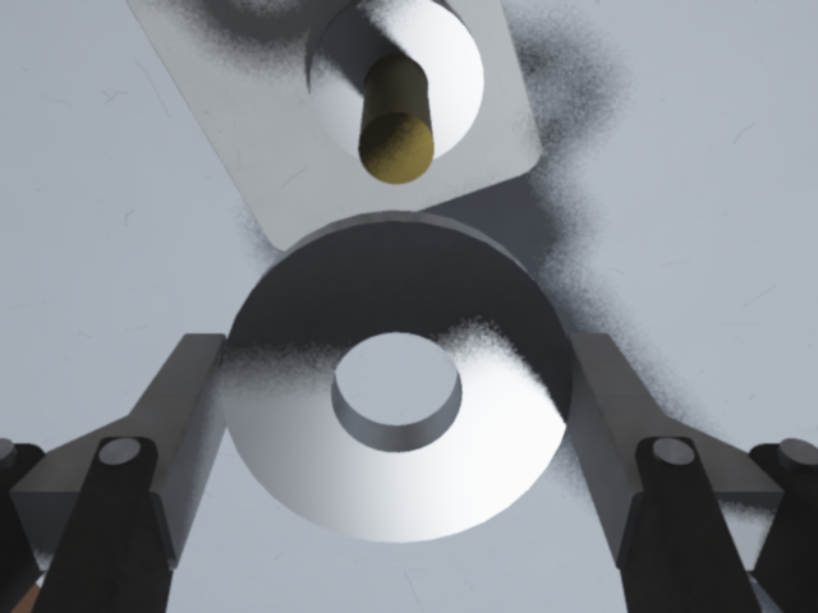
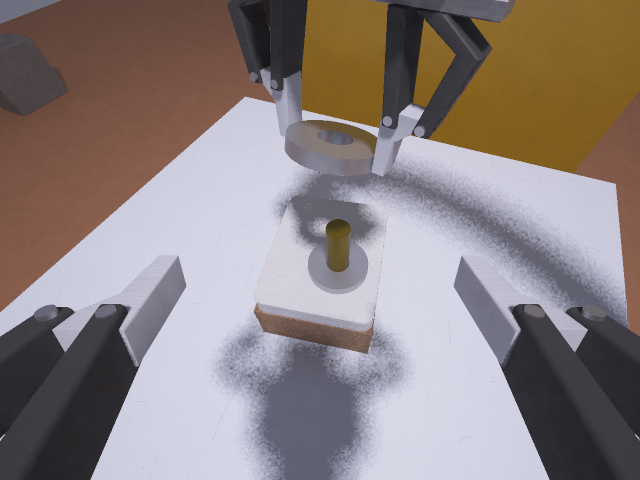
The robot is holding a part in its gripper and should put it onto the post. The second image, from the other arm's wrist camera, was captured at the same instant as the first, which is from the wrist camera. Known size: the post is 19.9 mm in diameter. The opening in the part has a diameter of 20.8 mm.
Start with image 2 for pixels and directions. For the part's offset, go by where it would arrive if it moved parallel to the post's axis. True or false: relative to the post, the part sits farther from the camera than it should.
False
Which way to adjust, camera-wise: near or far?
Far.
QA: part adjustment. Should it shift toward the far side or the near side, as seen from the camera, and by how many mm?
Far side, 5.9 mm
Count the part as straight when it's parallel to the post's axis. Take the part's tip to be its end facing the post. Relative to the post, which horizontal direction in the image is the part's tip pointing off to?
Left
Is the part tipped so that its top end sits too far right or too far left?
right
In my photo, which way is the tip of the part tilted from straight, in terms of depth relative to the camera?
Toward the camera
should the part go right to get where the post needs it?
yes
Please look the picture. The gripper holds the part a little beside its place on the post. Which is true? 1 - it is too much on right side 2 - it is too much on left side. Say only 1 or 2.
2
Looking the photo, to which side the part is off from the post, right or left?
Left
